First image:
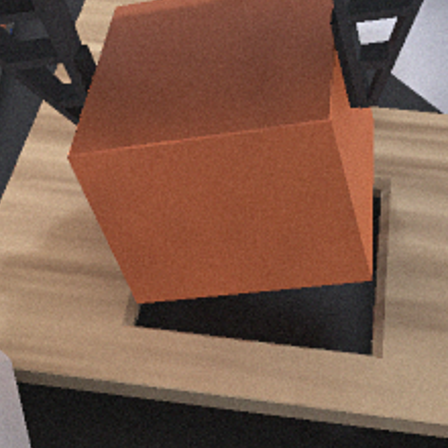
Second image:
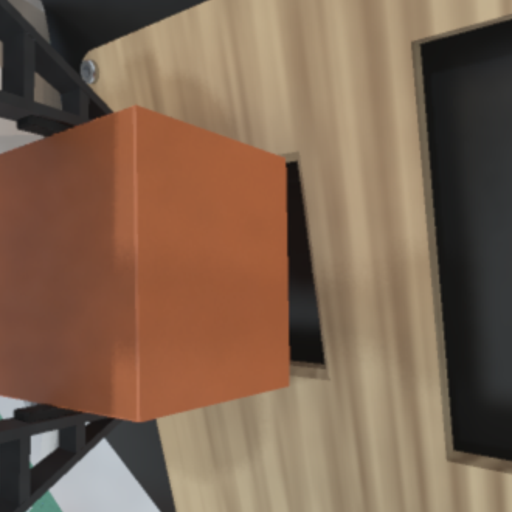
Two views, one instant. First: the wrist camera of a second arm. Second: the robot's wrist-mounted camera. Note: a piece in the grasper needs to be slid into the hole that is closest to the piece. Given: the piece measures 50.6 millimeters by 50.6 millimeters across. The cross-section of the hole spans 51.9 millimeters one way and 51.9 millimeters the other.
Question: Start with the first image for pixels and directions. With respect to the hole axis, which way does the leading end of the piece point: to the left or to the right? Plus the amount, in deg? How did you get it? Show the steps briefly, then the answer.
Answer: Leading end at (261, 209)
30 mm back along its center line: (227, 106)
If it were straight, that would be at (267, 105)
The difference has a component of 40.1 px to the left
At about 4.84 px/mm, that's 40.1 / 4.84 = 8.3 mm
Its back end leans asin(8.3 / 30) = 16° that way, so its leading end points to the right
Answer: right, 16°
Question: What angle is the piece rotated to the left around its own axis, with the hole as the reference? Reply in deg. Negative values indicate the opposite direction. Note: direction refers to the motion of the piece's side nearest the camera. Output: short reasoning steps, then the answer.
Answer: Across its leading end, its midline runs from (155, 221) to (373, 196)
Matched to the hole, that would run from (156, 218) to (373, 199)
So it's rolled about 2° to the right
Answer: -2
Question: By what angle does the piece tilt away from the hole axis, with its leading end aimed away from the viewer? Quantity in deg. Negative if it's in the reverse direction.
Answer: -1
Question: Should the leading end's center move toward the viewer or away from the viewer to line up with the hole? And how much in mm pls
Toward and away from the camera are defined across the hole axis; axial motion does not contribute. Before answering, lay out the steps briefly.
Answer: The first image: leading end at (261, 209), hole at (265, 247)
The second image: leading end at (204, 276), hole at (225, 272)
Let g be the gap along the axis, d the offset away from the first image's camera, and s the offset to the right in the first image
s ≈ -1.4 mm
In the first image it looks 8.5 mm out along the axis: 0.69 g + 0.73 d = 8.5
In the second image it looks 5.2 mm out along the axis: 0.67 g - 0.72 d + 0.14 s = 5.2
Solving: g = 10.2 mm, d = 2.0 mm
Answer: toward, 2.0 mm
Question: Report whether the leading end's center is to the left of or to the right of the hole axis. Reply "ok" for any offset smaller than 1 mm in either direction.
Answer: left
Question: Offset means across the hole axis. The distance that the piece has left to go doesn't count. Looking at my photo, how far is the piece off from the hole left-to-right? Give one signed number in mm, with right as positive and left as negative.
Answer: -1.4 mm
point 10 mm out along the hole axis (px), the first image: (267, 216)
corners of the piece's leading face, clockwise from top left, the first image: (171, 150), (374, 122), (372, 281), (137, 304)
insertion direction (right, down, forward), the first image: [-0.02, 0.71, 0.70]
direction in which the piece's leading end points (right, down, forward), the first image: [0.26, 0.71, 0.65]
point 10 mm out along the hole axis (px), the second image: (200, 282)
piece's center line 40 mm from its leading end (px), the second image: (61, 270)
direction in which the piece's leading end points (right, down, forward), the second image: [0.61, 0.00, 0.79]
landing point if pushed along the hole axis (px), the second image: (230, 266)
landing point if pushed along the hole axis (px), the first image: (259, 240)
